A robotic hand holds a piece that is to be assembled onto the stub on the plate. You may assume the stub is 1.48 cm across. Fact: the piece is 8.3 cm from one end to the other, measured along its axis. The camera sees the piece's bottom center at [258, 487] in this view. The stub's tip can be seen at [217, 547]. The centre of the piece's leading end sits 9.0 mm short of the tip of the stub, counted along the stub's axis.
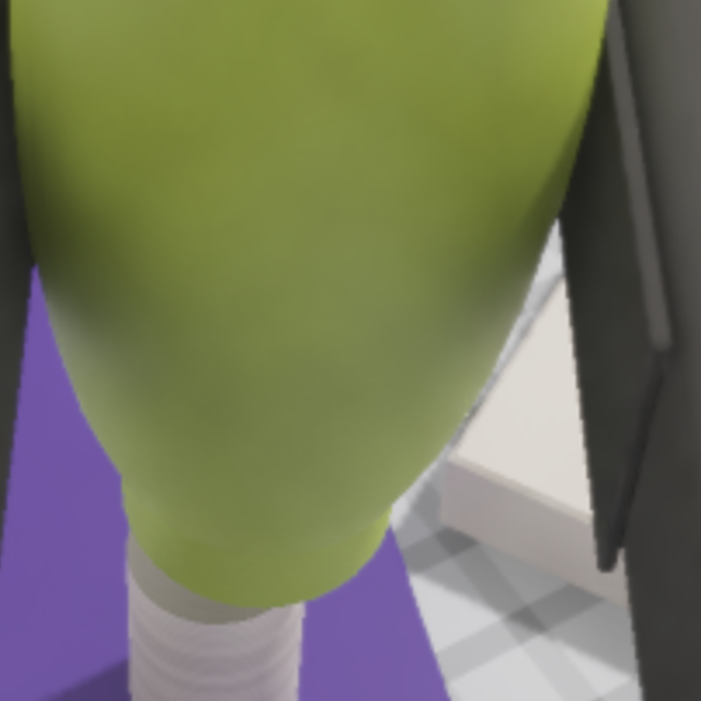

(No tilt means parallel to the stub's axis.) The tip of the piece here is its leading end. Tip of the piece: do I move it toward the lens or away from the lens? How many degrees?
Toward the lens, 6°

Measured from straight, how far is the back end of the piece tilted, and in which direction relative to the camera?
6°, toward the camera

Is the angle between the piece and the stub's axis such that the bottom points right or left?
left

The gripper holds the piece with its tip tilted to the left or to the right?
The tip is tilted to the left.

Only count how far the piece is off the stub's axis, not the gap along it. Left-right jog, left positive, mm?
3.1 mm

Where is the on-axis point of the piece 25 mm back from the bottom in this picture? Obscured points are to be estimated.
[277, 293]

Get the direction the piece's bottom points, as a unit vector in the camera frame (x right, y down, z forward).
[-0.07, 0.66, 0.75]

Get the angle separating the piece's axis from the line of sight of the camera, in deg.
32 degrees

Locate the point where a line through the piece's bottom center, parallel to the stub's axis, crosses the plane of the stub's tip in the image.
[255, 555]

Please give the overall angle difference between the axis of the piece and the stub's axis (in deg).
6 degrees
